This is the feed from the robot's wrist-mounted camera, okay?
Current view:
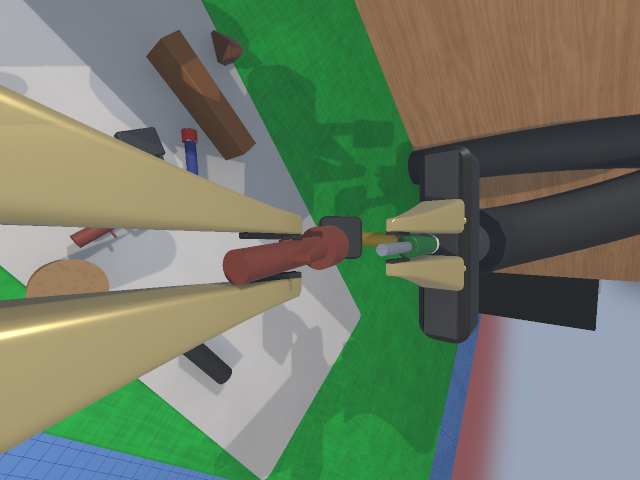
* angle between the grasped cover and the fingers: 14.0 deg
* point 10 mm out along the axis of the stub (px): (371,251)
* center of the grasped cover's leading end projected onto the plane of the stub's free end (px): (362,242)
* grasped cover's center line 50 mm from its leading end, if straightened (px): (225,253)
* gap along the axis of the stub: 2.62 cm
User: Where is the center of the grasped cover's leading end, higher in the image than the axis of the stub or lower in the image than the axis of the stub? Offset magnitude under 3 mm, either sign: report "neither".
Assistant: higher
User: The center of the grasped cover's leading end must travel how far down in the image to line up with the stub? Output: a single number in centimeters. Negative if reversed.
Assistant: +0.43
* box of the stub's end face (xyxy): [376, 243, 387, 256]
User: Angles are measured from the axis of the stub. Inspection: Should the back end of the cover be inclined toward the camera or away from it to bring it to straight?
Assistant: The back end should be inclined 6.9° away from the camera.
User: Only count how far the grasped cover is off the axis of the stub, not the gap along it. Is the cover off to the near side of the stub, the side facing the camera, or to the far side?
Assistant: far
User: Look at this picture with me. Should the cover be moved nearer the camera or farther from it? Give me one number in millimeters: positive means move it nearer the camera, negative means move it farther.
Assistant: +9.5 mm
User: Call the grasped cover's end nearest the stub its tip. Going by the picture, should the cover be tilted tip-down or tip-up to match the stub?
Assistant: tip-down
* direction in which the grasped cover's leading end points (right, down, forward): [0.51, -0.10, 0.86]
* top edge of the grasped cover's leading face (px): (328,225)
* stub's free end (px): (381,250)
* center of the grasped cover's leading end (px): (331,245)
